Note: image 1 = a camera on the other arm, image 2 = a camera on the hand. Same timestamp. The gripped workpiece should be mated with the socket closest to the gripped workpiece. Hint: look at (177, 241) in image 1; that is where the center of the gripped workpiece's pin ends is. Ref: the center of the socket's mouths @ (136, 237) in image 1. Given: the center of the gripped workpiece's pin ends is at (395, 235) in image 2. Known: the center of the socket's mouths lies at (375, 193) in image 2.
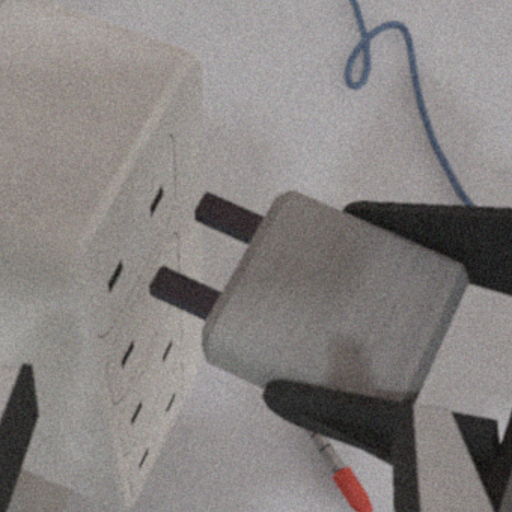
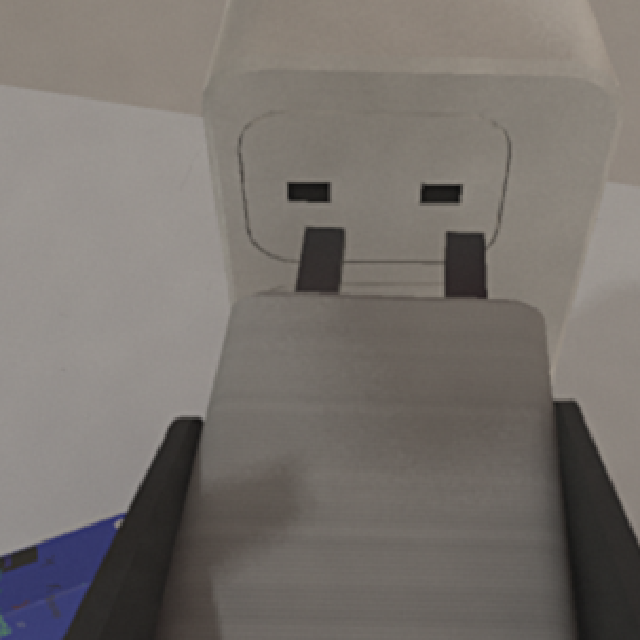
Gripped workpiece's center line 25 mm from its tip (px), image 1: (276, 286)
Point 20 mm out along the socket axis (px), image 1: (217, 268)
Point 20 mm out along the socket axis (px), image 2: (374, 288)
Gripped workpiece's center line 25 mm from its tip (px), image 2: (386, 373)
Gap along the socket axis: 9 mm
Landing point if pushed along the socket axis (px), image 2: (394, 197)
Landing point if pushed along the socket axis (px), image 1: (142, 228)

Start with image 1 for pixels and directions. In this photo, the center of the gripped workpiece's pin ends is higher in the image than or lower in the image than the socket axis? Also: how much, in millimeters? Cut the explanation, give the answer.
2 mm higher

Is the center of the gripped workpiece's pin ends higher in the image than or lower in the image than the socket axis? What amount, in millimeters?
2 mm higher

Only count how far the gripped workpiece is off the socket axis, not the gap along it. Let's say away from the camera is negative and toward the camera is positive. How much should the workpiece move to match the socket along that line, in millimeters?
+2 mm

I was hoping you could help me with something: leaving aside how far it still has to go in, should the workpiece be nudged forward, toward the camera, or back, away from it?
forward

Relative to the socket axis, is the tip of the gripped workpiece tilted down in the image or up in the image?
Up

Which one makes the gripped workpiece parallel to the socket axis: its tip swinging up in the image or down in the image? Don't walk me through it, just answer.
Down

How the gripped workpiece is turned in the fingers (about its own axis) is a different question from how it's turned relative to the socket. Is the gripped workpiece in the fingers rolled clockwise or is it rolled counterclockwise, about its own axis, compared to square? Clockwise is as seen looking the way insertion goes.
Clockwise

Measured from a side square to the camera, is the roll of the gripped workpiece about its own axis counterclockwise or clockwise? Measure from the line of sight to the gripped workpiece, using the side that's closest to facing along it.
Clockwise

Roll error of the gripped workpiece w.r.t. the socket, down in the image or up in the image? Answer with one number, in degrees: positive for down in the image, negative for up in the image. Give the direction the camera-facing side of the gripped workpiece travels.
1

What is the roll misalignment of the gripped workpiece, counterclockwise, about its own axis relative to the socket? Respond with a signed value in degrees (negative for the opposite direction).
1

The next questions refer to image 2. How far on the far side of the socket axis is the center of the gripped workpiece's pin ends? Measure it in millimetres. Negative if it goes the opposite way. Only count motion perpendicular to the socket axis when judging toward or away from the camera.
1

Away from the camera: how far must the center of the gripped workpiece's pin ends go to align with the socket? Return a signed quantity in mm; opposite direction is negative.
-1
